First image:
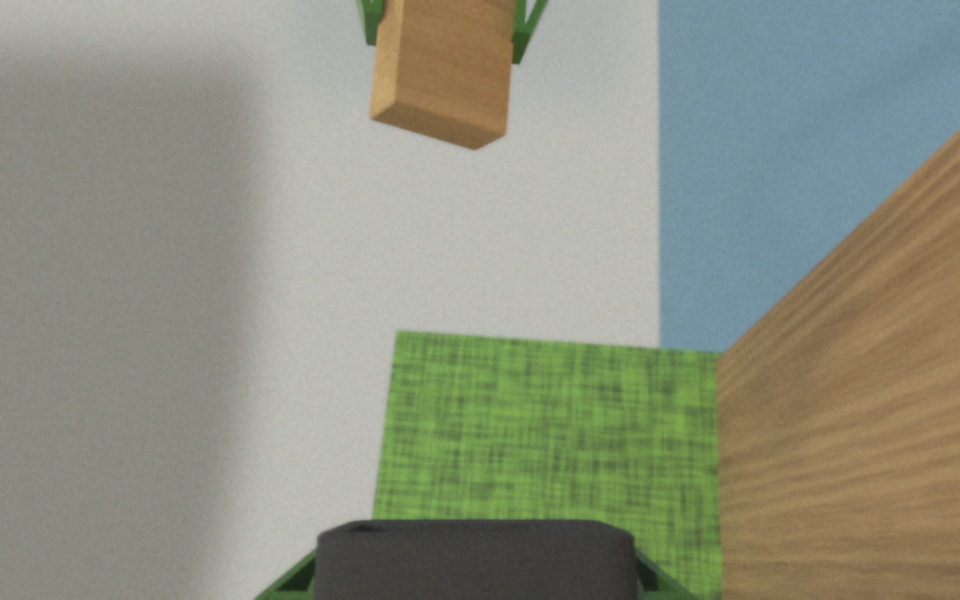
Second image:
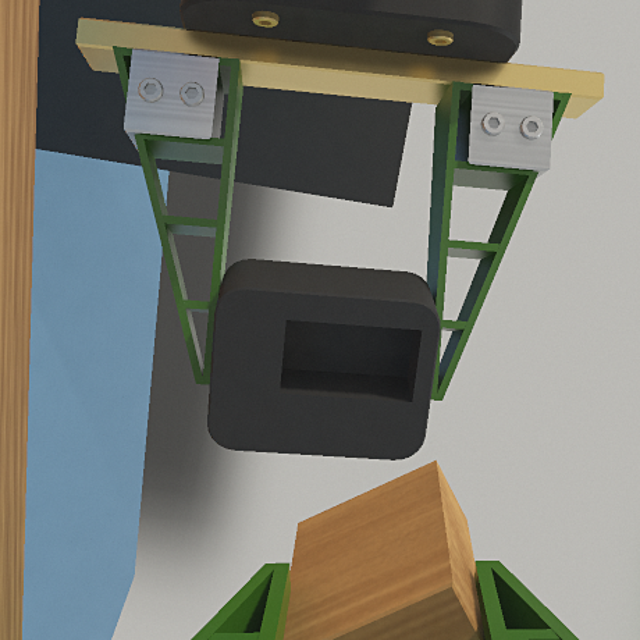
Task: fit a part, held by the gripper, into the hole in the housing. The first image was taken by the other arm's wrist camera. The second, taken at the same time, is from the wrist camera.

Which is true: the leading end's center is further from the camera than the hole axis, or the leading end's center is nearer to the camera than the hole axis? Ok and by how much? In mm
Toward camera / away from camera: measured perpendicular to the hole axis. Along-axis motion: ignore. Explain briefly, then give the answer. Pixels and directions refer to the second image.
The second image: leading end at (382, 520), hole at (350, 361)
The first image: leading end at (438, 128), hole at (442, 527)
Let g be the gap along the axis, d the offset away from the second image's camera, and s the offset to the right in the second image
s ≈ 2.4 mm
In the second image it looks 20.9 mm out along the axis: 0.43 g + 0.9 d - 0.01 s = 20.9
In the first image it looks 60.8 mm out along the axis: 1.0 g + 0.07 d - 0.01 s = 60.8
Solving: g = 61.2 mm, d = -6.0 mm
=> Nearer, 6.0 mm

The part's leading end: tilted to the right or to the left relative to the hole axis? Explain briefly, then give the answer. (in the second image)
Leading end at (382, 520)
20 mm back along its center line: (383, 610)
If it were straight, that would be at (395, 626)
The difference has a component of 10.1 px to the left
At about 8.98 px/mm, that's 10.1 / 8.98 = 1.1 mm
Its tail end leans asin(1.1 / 20) = 3° that way, so its leading end points to the right
=> Right

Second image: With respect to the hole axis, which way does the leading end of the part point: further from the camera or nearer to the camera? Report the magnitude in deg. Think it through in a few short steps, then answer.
Leading end at (382, 520)
20 mm back along its center line: (383, 610)
If it were straight, that would be at (395, 626)
The difference has a component of 16.5 px nearer to the camera
At about 7.42 px/mm, that's 16.5 / 7.42 = 2.2 mm
Its tail end leans asin(2.2 / 20) = 6° that way, so its leading end points further from the camera
=> Further, 6°

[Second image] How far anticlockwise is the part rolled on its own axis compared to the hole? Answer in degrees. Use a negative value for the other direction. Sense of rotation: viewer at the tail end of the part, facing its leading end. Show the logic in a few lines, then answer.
Across its leading end, its midline runs from (314, 551) to (451, 489)
Matched to the hole, that would run from (306, 512) to (458, 527)
So it's rolled about 32° anticlockwise
=> 32
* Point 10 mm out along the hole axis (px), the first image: (443, 458)
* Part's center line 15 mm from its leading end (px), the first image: (445, 41)
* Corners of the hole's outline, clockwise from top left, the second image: (286, 319), (422, 330), (412, 402), (279, 393)
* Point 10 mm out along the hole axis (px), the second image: (352, 385)
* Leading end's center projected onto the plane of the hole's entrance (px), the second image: (359, 330)
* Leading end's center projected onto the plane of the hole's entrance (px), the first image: (432, 531)

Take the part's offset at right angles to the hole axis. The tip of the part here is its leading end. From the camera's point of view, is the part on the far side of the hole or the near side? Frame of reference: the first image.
The near side
